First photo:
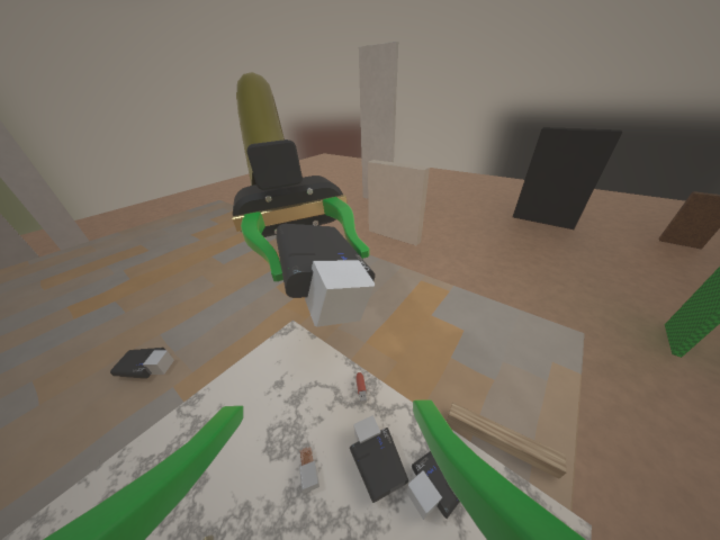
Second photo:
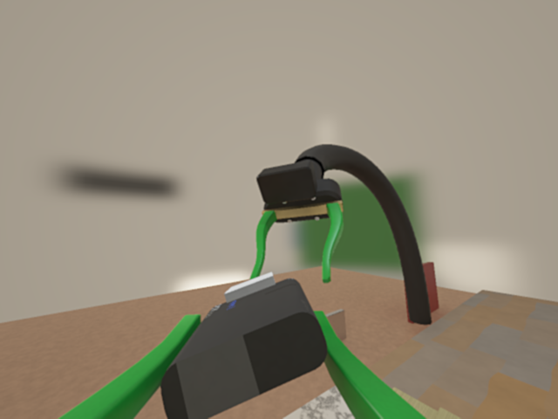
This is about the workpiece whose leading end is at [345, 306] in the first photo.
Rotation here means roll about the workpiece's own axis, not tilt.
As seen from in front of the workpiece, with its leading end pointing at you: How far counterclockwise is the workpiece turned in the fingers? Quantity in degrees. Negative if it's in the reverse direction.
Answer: -19
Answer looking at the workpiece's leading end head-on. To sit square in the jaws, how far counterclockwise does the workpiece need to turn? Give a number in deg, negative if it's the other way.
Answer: 19
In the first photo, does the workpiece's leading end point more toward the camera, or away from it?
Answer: toward
